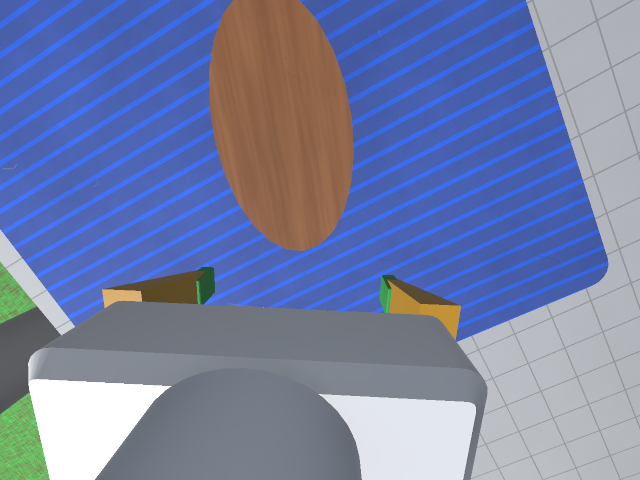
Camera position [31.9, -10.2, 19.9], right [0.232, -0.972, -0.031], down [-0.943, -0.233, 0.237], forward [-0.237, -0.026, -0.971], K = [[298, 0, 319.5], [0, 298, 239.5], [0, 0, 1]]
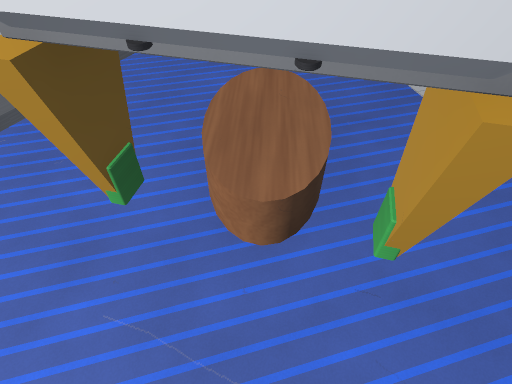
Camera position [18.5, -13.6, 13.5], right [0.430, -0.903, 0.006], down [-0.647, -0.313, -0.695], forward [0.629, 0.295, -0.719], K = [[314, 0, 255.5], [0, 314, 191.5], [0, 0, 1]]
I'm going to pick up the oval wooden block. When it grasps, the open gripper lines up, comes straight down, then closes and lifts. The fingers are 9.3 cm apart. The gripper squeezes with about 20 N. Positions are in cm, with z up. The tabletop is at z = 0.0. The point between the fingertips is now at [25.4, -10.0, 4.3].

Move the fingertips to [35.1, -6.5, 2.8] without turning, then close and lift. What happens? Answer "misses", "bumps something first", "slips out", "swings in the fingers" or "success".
success

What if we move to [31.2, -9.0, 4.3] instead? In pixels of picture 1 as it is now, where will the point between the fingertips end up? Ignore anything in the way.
[301, 176]

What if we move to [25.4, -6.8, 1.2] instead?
[254, 254]

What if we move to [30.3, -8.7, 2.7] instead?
[295, 189]

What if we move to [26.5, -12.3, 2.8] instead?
[340, 265]

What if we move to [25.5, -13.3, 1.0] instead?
[350, 273]

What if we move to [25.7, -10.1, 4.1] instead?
[300, 276]

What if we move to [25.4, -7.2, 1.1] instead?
[261, 255]
